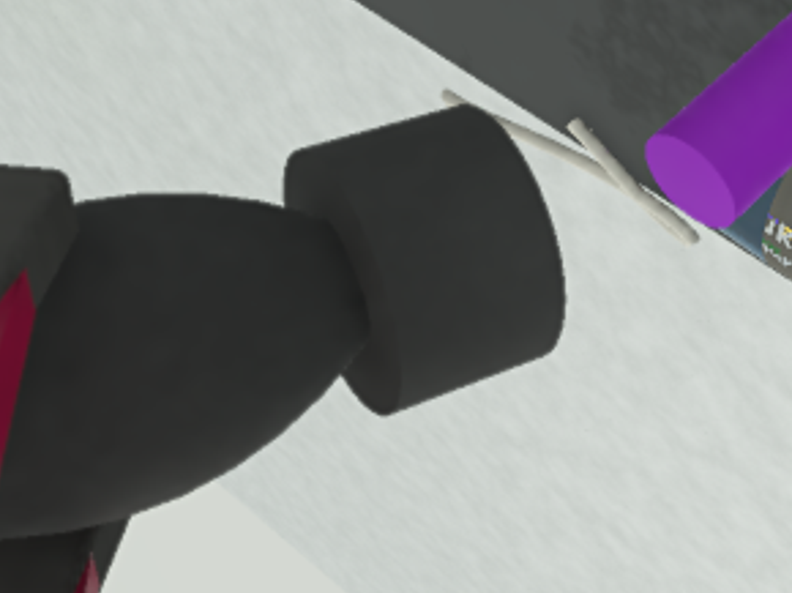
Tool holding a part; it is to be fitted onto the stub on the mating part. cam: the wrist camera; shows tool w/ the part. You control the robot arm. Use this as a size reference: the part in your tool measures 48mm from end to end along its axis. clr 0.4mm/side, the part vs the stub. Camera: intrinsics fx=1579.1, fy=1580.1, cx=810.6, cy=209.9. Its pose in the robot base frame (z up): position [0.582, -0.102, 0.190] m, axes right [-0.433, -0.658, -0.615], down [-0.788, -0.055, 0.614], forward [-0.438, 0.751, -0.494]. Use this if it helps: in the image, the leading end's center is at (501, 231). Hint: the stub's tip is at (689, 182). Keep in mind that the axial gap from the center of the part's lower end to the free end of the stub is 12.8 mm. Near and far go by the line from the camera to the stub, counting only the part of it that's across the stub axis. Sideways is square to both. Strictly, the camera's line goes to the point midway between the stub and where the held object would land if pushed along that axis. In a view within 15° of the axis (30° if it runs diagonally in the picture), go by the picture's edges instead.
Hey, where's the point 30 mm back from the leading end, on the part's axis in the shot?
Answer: (112, 358)
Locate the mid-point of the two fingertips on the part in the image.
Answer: (34, 346)
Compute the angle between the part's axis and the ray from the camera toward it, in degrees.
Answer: 69°
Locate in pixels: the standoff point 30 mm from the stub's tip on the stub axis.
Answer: (416, 435)
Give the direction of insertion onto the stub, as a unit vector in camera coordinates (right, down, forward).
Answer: [0.62, -0.61, 0.49]
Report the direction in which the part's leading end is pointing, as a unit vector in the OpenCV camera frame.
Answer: [0.80, -0.29, 0.53]
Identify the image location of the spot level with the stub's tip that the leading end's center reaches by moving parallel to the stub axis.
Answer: (610, 136)
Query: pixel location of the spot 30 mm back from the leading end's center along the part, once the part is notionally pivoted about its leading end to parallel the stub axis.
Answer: (196, 496)
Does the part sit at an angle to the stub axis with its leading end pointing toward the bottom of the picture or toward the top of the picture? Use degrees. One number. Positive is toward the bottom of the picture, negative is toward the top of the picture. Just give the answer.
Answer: 21
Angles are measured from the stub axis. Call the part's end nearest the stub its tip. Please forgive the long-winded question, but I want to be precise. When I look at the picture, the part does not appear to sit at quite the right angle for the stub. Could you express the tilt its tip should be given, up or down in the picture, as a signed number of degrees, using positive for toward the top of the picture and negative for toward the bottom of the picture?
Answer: +21°
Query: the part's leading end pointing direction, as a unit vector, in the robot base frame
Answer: [-0.35, -0.11, -0.93]
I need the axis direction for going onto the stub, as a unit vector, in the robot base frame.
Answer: [0.00, 0.00, -1.00]
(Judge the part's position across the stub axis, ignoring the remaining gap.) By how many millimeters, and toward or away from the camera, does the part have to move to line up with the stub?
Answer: 5.0 mm toward the camera.
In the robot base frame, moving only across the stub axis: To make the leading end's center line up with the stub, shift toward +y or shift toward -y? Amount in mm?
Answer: -y, 7.5 mm
